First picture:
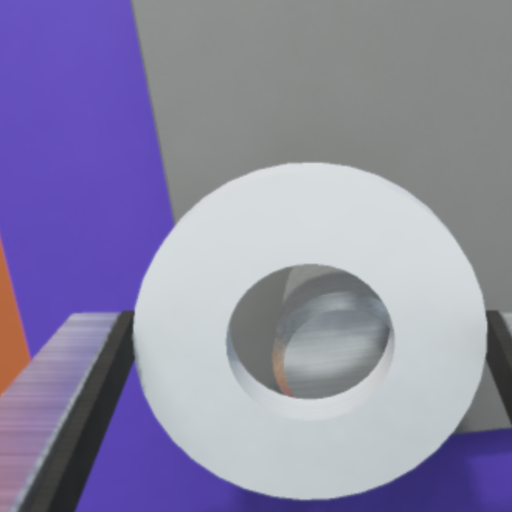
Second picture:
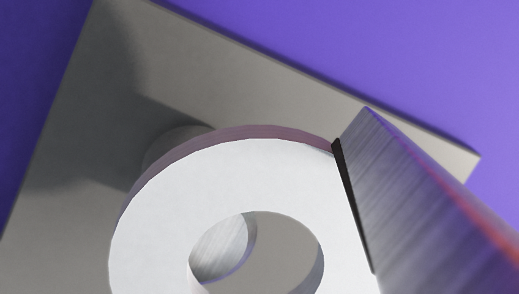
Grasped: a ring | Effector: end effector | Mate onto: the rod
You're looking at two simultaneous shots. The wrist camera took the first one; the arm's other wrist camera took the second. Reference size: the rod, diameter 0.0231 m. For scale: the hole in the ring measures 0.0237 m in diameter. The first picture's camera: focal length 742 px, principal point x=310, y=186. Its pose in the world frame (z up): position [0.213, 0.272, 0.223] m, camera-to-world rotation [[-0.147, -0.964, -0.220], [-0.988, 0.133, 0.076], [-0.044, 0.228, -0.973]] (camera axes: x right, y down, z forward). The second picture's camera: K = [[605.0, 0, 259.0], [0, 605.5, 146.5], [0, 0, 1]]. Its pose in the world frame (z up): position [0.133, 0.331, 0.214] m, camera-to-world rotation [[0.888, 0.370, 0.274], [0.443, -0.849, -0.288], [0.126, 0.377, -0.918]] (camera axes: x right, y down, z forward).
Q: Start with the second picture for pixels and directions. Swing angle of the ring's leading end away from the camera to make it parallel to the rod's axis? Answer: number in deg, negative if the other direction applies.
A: 2
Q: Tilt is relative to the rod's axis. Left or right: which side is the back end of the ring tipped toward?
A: Left
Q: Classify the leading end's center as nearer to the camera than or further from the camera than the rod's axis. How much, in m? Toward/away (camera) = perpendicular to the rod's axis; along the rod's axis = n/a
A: 0.0016 m further
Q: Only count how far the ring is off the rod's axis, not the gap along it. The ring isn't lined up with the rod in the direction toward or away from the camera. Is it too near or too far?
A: Too far
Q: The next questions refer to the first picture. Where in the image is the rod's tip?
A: x=344, y=366
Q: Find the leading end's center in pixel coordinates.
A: x=310, y=326
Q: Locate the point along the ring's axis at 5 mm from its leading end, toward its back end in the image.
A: x=310, y=341
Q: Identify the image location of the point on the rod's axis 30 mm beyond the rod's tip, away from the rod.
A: x=345, y=485
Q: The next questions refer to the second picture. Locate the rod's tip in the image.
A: x=196, y=238
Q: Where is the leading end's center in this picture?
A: x=253, y=250
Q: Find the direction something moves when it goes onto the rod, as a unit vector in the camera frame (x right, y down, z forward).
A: [-0.13, -0.38, 0.92]
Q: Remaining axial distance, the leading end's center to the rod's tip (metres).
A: 0.0044 m
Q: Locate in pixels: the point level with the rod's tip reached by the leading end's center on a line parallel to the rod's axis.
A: x=250, y=238
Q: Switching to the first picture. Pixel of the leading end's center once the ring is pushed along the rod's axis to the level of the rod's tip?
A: x=311, y=314
